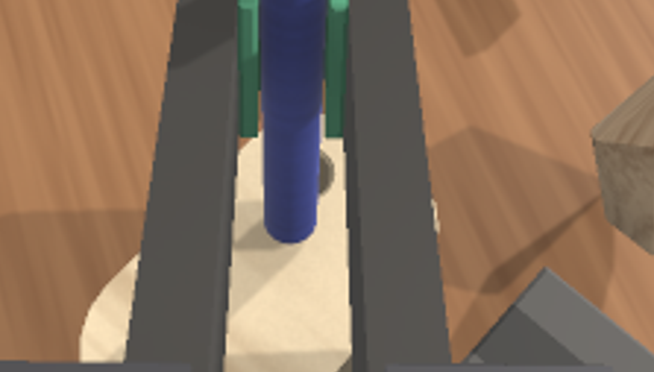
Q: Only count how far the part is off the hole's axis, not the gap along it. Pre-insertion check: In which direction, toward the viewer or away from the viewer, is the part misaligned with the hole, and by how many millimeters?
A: Toward the viewer, 8.0 mm

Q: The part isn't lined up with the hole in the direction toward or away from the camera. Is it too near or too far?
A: Too near

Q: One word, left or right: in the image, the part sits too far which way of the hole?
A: left

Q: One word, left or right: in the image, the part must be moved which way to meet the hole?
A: right

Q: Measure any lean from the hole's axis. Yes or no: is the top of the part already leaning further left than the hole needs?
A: no

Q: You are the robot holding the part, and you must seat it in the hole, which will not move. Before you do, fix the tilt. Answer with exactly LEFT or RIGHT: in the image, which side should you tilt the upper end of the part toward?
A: LEFT

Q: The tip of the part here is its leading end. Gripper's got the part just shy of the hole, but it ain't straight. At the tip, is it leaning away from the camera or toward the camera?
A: Toward

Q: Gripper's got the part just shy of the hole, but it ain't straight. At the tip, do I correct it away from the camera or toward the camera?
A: Away

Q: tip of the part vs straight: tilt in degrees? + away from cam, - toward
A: -5°
